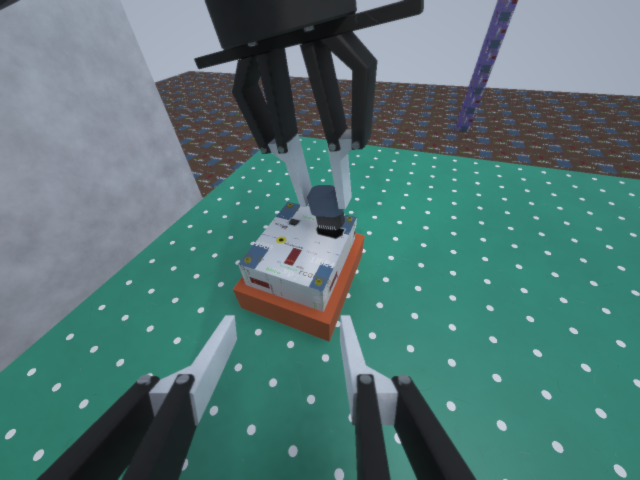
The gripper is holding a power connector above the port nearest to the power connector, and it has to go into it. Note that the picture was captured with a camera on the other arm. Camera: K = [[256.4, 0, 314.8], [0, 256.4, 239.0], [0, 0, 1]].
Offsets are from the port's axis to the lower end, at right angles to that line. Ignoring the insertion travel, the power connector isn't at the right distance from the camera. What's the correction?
Bring it closer to the camera.

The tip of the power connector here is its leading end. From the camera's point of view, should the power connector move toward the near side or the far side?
Toward the near side.

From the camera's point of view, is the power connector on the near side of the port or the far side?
The far side.

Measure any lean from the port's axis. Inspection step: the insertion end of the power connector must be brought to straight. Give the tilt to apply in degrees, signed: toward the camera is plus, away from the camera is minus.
-4°

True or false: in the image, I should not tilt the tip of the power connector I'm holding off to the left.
False

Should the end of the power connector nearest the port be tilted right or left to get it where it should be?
left
